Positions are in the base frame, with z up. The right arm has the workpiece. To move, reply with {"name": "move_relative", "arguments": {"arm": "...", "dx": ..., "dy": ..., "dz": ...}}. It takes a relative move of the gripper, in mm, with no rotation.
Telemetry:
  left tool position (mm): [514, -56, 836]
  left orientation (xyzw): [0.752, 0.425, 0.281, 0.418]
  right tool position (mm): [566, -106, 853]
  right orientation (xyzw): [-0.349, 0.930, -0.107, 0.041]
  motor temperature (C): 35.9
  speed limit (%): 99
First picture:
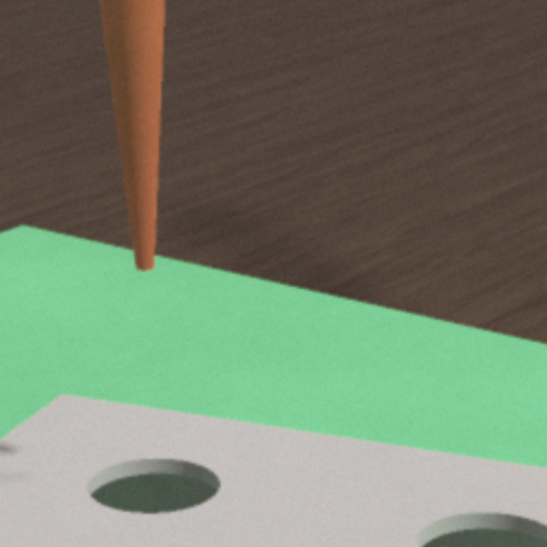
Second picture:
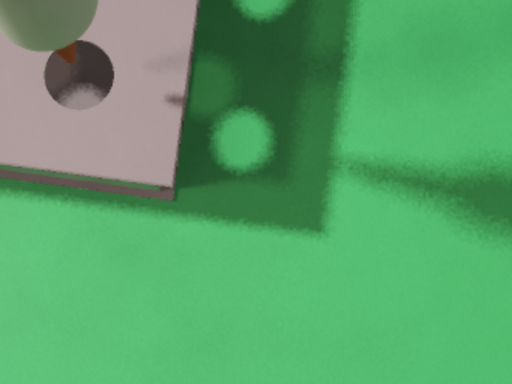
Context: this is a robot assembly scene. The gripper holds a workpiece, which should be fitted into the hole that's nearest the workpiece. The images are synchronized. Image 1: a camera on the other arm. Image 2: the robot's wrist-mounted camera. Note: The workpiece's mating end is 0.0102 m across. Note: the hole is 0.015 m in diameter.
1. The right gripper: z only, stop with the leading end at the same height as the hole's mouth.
{"name": "move_relative", "arguments": {"arm": "right", "dx": 0, "dy": 0, "dz": -25}}

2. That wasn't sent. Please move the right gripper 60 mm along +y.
{"name": "move_relative", "arguments": {"arm": "right", "dx": 0, "dy": 60, "dz": 0}}
